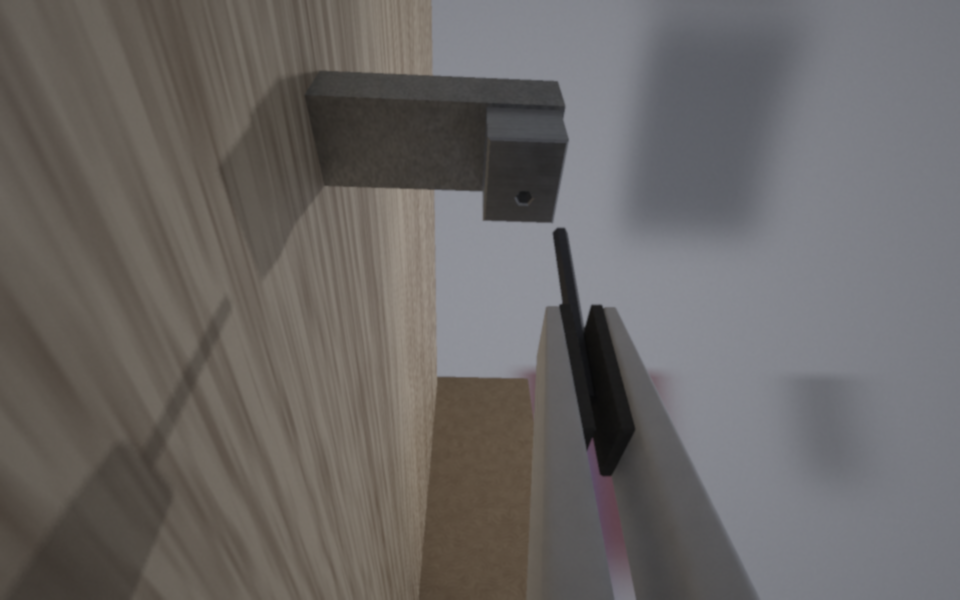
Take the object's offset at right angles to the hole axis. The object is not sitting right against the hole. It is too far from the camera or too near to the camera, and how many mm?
Too far from the camera, by 3.7 mm.

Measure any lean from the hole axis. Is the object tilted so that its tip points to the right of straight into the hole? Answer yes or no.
yes

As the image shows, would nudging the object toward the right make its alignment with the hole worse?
Yes
